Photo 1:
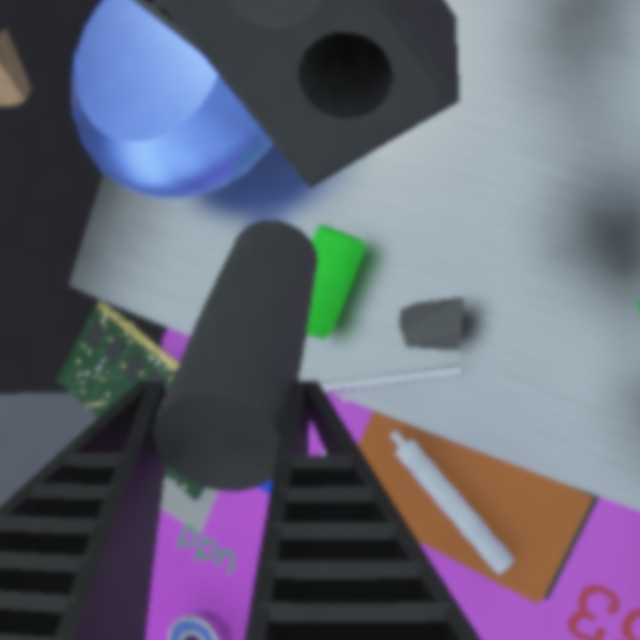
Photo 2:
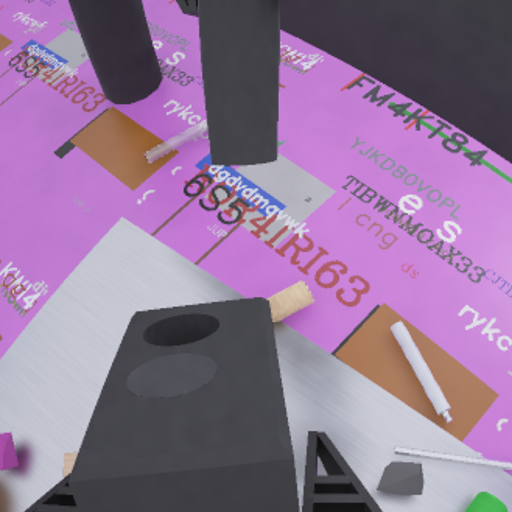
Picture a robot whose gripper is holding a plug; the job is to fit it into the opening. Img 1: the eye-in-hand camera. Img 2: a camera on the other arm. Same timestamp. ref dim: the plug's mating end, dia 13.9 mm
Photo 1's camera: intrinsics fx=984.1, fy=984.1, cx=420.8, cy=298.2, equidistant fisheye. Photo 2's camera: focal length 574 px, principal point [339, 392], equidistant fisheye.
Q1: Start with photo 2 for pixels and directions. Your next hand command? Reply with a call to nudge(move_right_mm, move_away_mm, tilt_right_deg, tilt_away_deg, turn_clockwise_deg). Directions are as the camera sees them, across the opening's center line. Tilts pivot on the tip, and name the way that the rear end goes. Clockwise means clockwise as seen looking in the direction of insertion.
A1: nudge(-15.2, -6.9, -2, 1, 0)
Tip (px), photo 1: [275, 257]
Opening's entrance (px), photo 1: [345, 75]
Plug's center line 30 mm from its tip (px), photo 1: [230, 403]
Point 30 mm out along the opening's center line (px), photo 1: [325, 167]
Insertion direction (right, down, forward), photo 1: [0.02, -0.59, 0.81]
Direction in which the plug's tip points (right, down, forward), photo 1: [0.05, -0.59, 0.81]
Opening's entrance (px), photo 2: [181, 328]
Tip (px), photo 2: [244, 161]
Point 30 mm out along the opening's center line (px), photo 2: [158, 168]
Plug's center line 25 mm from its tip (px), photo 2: [239, 26]
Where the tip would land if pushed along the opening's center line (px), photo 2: [257, 304]
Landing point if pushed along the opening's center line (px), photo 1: [299, 159]

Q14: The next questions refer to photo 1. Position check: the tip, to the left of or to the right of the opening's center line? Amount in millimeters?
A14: Left, 4 mm

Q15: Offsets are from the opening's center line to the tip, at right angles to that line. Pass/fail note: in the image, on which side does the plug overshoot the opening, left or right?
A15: Left
